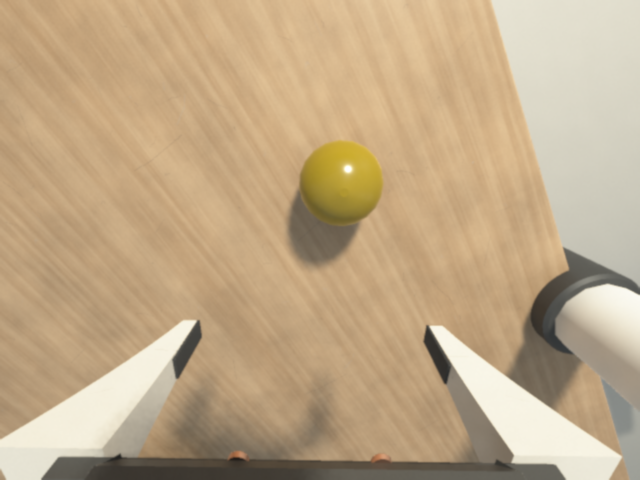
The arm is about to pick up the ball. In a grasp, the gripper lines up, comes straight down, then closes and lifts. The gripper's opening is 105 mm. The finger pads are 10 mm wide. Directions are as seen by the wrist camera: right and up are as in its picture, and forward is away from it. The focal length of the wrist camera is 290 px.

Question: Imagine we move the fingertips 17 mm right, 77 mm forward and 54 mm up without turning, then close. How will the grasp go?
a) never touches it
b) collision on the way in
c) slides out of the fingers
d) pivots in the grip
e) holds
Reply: c

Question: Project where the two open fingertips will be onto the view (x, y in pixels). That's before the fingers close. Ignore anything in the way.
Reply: (267, 222) and (410, 226)

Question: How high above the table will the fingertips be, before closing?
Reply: 41 mm
